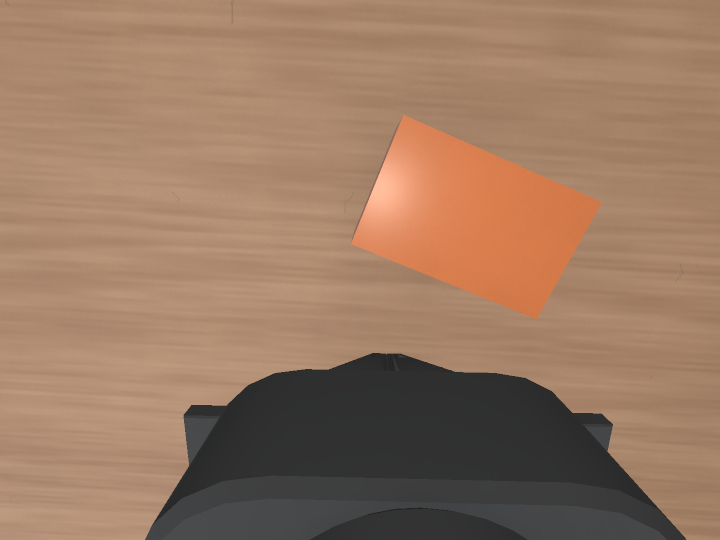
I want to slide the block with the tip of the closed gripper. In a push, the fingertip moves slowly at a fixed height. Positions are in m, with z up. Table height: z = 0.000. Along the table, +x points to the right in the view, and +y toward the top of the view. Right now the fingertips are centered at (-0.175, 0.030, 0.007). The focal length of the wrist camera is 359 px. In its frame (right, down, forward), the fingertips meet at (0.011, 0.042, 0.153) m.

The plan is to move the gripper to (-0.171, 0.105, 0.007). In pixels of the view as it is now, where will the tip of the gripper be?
(400, 187)

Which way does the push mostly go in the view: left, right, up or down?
up

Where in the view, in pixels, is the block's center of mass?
(463, 219)

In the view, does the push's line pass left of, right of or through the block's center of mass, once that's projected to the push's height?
Left of it

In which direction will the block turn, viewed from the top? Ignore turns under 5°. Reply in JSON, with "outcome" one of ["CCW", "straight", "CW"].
{"outcome": "CW"}
